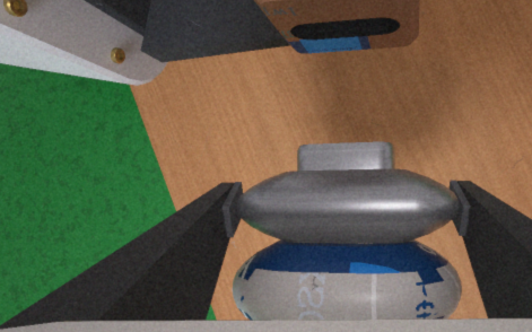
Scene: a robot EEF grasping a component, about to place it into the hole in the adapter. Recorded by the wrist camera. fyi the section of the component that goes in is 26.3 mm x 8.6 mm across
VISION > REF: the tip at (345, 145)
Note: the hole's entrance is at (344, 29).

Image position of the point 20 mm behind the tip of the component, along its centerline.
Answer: (346, 220)
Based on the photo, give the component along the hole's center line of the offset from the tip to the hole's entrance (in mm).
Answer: 28.2
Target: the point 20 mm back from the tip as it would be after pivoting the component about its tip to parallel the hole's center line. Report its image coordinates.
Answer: (345, 220)
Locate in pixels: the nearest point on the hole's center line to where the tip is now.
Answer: (345, 140)
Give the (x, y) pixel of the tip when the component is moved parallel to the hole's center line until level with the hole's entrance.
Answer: (344, 42)
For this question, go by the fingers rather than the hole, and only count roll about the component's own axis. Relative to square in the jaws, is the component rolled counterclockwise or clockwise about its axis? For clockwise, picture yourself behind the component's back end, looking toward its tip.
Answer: counterclockwise
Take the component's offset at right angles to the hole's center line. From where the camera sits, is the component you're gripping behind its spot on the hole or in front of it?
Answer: Behind
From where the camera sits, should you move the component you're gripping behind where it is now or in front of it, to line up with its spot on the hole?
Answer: In front
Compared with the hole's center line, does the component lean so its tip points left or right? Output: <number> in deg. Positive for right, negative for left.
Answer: 0
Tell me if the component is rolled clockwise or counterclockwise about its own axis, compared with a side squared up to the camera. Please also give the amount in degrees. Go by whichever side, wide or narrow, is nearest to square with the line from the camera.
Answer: 9° counterclockwise
